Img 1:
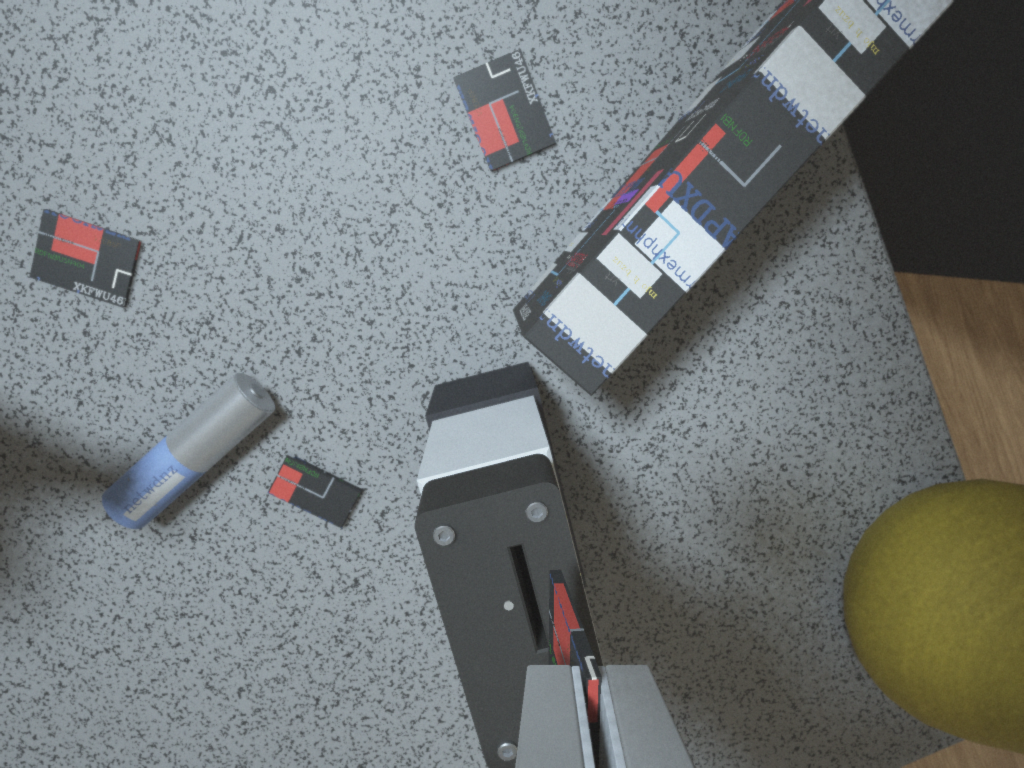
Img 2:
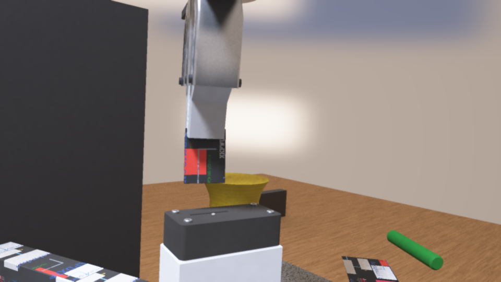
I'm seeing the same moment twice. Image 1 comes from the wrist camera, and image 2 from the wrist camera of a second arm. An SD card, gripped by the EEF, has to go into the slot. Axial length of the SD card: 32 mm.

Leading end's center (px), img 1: (554, 629)
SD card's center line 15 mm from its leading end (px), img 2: (205, 157)
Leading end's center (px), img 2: (204, 183)
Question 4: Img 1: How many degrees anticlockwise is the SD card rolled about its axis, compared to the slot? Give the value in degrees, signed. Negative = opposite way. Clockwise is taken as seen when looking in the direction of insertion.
-14
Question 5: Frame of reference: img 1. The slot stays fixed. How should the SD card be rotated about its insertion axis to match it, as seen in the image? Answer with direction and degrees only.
counterclockwise 14 degrees
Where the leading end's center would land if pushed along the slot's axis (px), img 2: (203, 211)
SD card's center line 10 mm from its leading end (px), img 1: (564, 662)
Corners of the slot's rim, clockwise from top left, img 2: (189, 213), (227, 210), (229, 211), (191, 215)
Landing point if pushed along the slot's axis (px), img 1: (546, 584)
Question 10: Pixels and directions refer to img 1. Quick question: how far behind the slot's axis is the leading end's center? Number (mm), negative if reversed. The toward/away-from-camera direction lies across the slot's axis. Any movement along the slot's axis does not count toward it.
-2.8
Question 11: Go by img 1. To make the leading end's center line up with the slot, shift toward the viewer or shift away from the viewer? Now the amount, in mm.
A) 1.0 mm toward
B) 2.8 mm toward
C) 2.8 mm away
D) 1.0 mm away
C
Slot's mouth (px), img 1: (529, 599)
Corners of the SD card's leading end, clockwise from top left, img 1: (549, 569), (560, 569), (559, 687), (548, 688)
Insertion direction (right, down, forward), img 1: [-0.04, -0.21, 0.98]
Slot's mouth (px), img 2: (210, 212)
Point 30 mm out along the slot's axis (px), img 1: (542, 693)
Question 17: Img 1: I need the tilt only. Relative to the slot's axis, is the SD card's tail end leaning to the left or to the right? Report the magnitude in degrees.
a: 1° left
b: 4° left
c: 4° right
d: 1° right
c
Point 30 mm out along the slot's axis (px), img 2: (212, 161)
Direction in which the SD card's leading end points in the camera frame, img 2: [-0.02, 1.00, 0.01]
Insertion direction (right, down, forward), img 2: [-0.05, 1.00, 0.07]
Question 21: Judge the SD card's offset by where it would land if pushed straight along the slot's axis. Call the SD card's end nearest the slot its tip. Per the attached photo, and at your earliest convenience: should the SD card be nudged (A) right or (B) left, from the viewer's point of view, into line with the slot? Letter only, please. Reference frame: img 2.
A
